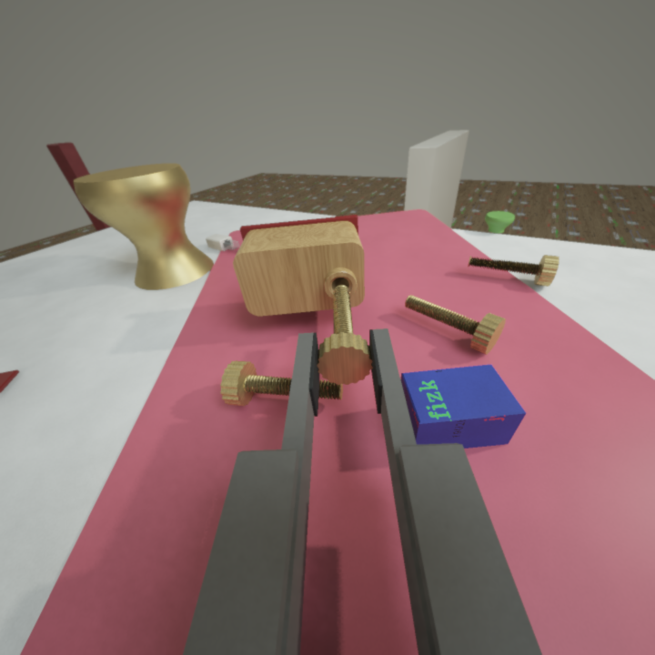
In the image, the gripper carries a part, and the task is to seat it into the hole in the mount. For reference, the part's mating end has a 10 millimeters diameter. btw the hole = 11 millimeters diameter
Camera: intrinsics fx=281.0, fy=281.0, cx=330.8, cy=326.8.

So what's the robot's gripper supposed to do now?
Swing the part's rear end 4° to the right, pivoting on its tip. Then push it straight in.
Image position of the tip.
(341, 291)
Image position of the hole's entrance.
(340, 286)
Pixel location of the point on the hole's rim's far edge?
(341, 294)
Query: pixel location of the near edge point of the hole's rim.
(339, 278)
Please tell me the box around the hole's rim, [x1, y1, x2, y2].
[331, 278, 349, 294]
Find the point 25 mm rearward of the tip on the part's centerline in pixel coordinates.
(342, 316)
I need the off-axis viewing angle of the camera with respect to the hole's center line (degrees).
30
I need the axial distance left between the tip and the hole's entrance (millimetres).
6.2
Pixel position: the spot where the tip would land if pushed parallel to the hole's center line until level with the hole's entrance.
(340, 286)
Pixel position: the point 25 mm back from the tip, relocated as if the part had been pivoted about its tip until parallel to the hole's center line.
(345, 316)
